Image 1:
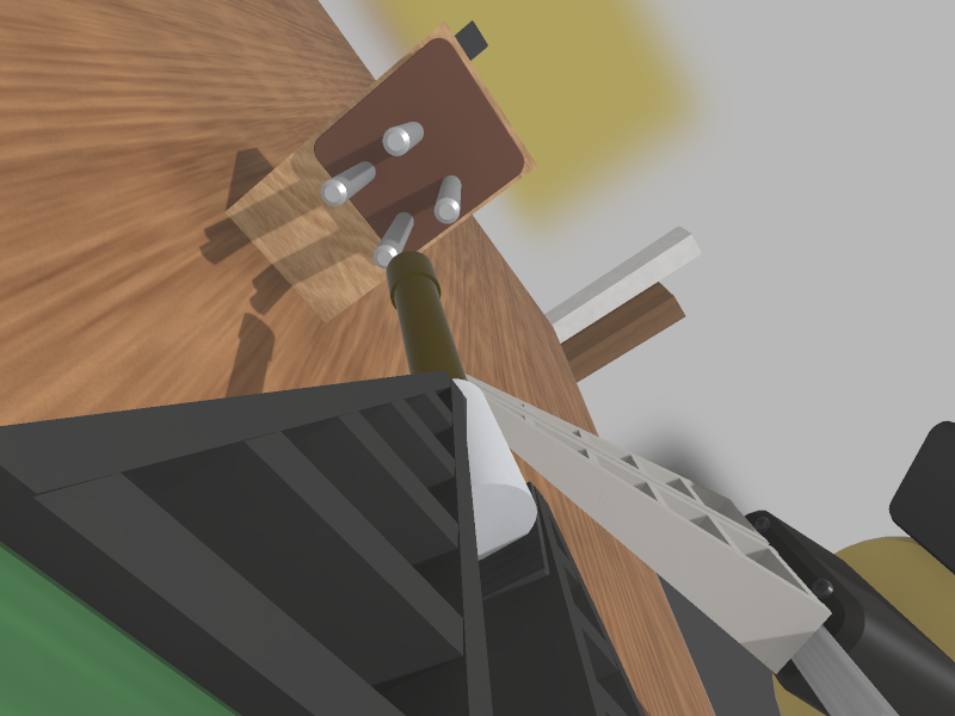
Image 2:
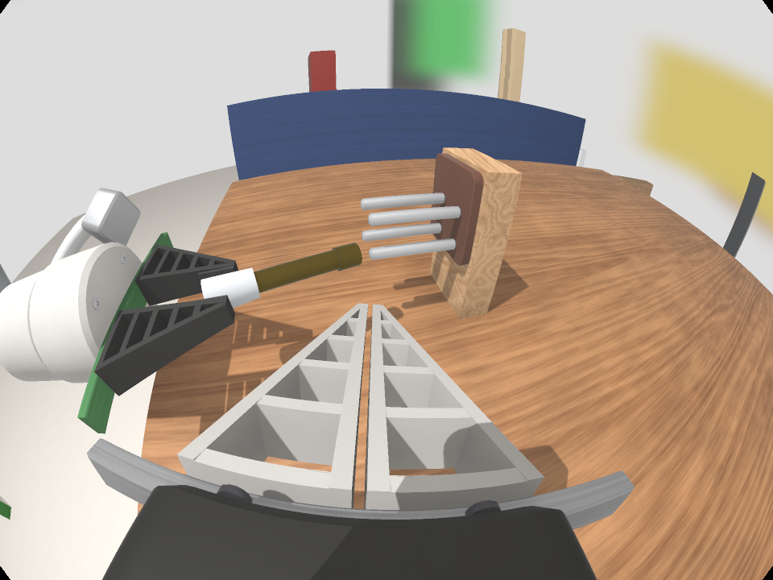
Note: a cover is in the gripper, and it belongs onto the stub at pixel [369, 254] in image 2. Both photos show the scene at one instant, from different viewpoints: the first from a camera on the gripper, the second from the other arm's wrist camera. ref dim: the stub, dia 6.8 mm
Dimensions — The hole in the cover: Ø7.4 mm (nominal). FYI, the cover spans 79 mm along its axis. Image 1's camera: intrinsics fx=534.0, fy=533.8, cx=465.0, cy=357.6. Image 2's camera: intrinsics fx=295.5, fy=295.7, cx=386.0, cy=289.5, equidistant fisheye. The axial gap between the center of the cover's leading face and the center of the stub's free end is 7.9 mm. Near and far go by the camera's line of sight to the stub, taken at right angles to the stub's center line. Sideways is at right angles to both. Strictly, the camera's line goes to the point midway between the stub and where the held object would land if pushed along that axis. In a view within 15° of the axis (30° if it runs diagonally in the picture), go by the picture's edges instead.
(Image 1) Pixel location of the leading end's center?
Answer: [409, 272]

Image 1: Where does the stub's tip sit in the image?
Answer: [385, 258]

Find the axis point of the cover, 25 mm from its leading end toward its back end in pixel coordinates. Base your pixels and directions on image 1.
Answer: [423, 323]

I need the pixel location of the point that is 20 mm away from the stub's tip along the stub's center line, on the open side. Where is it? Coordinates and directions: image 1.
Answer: [373, 280]

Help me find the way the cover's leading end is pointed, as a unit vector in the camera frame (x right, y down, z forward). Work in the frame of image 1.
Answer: [-0.21, -0.59, 0.78]

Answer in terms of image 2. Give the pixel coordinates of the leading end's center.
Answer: [356, 253]

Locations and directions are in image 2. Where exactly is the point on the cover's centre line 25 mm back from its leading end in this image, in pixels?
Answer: [312, 266]

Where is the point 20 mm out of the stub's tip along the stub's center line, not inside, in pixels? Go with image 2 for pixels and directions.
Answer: [333, 259]

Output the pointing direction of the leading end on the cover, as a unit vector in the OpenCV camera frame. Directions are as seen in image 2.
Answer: [0.85, -0.29, 0.44]

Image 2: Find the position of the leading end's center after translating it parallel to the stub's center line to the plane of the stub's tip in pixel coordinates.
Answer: [371, 251]

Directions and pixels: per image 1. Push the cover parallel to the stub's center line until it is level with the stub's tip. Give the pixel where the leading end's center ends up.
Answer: [412, 264]

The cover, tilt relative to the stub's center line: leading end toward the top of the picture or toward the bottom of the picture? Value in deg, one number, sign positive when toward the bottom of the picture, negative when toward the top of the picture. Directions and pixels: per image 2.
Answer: -7

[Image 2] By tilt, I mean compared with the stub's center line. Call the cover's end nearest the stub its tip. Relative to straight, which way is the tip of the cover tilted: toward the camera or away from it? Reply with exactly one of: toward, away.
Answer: away

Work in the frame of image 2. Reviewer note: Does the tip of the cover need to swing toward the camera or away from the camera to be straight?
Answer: The tip needs to swing 15° toward the camera.

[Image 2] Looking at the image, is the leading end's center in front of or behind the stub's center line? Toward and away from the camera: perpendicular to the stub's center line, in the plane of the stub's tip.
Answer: in front

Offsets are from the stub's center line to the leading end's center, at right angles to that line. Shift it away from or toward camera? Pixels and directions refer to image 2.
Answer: Away

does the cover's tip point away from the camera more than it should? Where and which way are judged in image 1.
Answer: no

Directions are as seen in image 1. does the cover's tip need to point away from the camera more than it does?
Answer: yes
